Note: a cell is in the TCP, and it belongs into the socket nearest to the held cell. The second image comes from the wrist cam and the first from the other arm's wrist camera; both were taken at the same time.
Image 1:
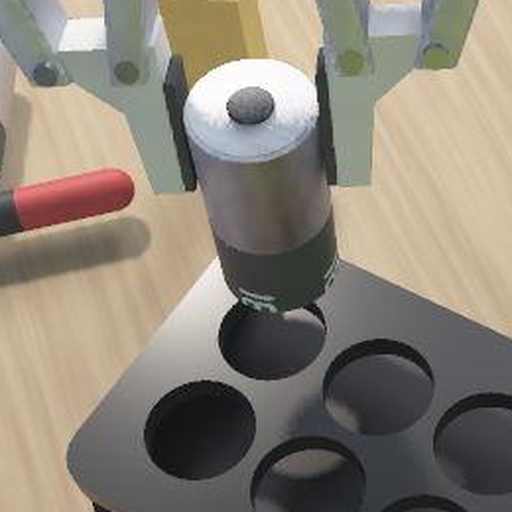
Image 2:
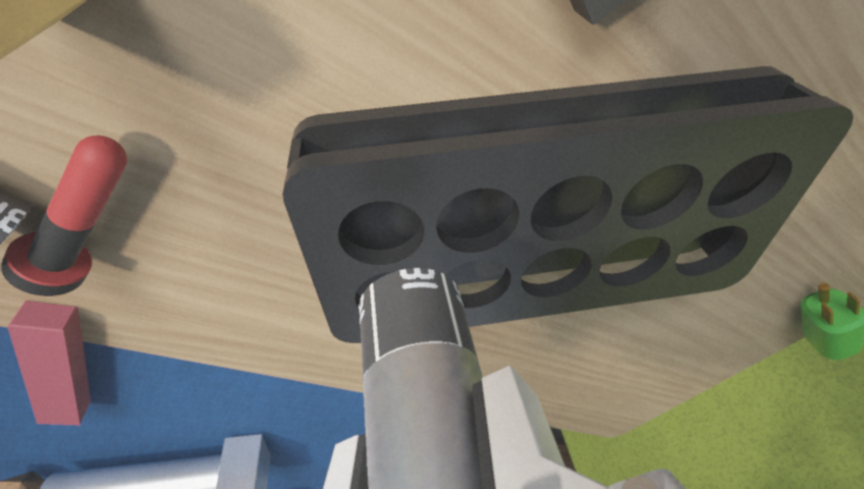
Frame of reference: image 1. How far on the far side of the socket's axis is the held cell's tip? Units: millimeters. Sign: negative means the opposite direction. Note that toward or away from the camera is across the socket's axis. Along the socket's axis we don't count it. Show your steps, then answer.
Image 1: leading end at (280, 264), socket at (272, 333)
Image 2: leading end at (410, 302), socket at (381, 235)
Let g be the gap along the axis, d the offset away from image 1's camera, and s the offset to the right in image 1
s ≈ 5.8 mm
In image 1 it looks 14.3 mm out along the axis: 0.56 g + 0.83 d - 0.01 s = 14.3
In image 2 it looks 18.0 mm out along the axis: 0.67 g - 0.49 d - 0.56 s = 18.0
Solving: g = 29.7 mm, d = -2.7 mm
Final answer: -2.7
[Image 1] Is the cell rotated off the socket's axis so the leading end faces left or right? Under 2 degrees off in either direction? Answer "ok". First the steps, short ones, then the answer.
Leading end at (280, 264)
50 mm back along its center line: (251, 108)
If it were straight, that would be at (244, 108)
The difference has a component of 6.2 px right
At about 5.32 px/mm, that's 6.2 / 5.32 = 1.2 mm
Its rear end leans asin(1.2 / 50) = 1° that way, so its leading end points left
Final answer: ok
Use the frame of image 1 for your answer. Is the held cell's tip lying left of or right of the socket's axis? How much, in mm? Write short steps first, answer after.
Leading end at (280, 264), socket at (272, 333)
Gap along the axis ≈ 29.7 mm
Pushed straight in, it lands at (297, 336)
Its miss has a component of 23.8 px right
Scale that way ≈ 4.11 px/mm
Offset = 23.8 / 4.11 = 5.8 mm
Final answer: right, 5.8 mm
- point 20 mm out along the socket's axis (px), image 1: (259, 286)
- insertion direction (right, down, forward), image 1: [0.07, 0.48, 0.87]
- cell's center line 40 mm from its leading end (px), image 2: (436, 463)
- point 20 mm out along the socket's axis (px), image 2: (386, 283)
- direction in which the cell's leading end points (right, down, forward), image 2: [-0.16, -0.67, 0.72]
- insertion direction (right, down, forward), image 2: [-0.14, -0.69, 0.71]
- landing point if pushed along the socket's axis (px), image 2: (399, 227)
